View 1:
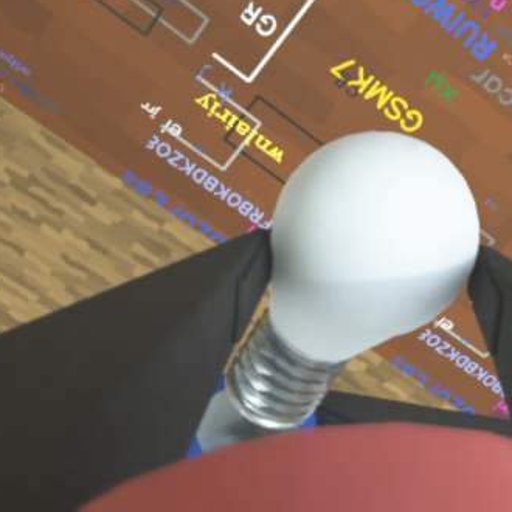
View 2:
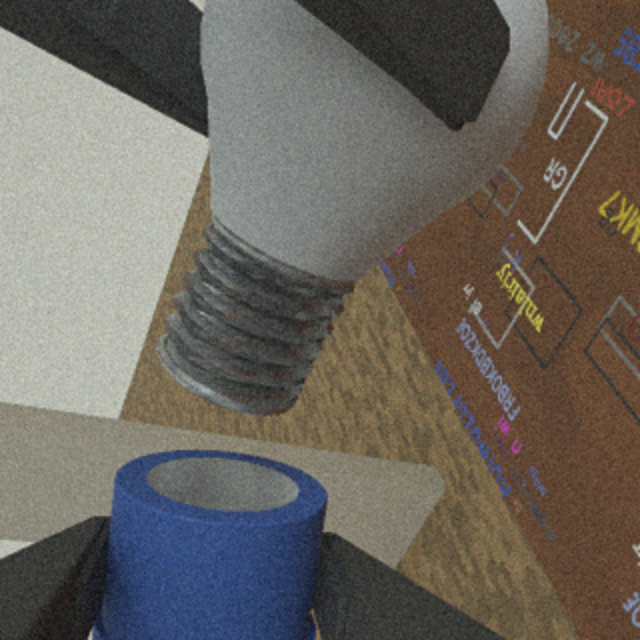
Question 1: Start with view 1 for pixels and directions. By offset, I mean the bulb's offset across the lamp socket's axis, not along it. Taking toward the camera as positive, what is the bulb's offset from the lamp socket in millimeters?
4 mm
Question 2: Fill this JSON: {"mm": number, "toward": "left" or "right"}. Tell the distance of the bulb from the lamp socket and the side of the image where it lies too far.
{"mm": 4, "toward": "right"}
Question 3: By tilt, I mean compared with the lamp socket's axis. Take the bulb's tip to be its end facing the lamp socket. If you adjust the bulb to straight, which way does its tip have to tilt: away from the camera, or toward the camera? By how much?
Away from the camera, 9.5 degrees
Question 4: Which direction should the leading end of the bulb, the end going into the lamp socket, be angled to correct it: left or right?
right
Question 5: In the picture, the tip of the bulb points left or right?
left
